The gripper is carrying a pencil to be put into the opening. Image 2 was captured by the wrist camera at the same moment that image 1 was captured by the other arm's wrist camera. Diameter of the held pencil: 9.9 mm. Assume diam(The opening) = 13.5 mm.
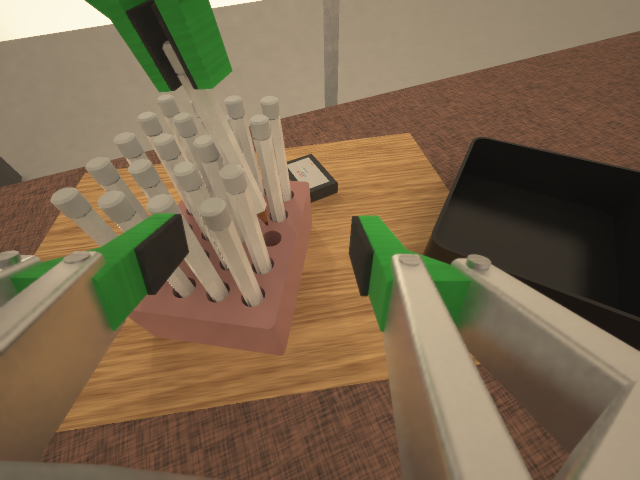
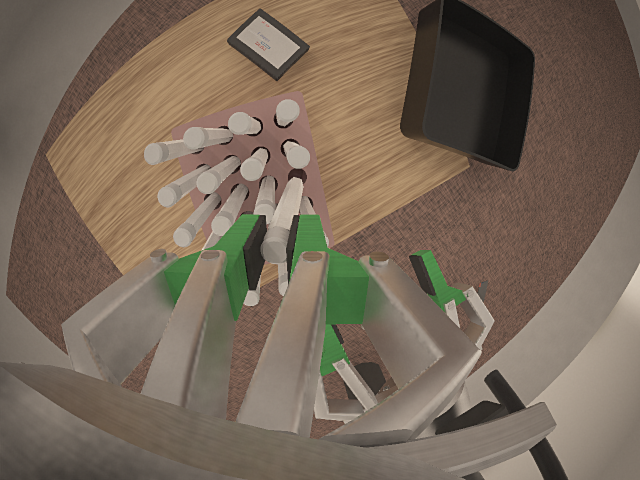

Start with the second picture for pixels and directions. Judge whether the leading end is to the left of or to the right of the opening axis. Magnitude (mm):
left, 0.9 mm
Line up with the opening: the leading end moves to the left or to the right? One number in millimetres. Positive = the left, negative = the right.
-0.9
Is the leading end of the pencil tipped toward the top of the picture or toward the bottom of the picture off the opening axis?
up
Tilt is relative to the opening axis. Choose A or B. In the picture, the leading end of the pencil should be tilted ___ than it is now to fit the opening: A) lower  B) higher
A
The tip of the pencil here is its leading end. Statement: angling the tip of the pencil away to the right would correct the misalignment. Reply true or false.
false
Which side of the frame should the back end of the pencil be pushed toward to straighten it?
Right
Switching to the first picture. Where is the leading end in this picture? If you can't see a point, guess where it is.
(267, 224)
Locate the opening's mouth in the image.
(271, 238)
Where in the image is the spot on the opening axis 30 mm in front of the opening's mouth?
(262, 204)
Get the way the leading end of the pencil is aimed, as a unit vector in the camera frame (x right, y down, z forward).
[0.21, 0.61, 0.76]
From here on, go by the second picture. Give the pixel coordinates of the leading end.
(297, 178)
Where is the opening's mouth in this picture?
(297, 177)
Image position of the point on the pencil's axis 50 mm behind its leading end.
(289, 203)
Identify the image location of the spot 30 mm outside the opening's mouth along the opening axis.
(301, 185)
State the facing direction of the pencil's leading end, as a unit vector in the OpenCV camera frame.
[-0.01, -0.45, 0.89]
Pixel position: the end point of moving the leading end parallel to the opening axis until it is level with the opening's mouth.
(296, 176)
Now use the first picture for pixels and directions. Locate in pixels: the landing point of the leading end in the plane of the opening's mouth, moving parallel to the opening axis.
(270, 237)
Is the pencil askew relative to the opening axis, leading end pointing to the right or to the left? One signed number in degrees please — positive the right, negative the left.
9
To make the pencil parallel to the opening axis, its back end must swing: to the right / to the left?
right
